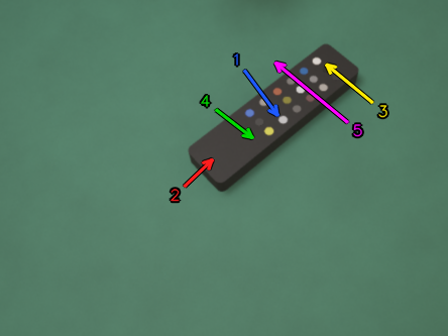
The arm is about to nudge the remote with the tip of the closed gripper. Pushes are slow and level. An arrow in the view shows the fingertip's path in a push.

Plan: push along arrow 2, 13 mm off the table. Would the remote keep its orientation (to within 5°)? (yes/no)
yes
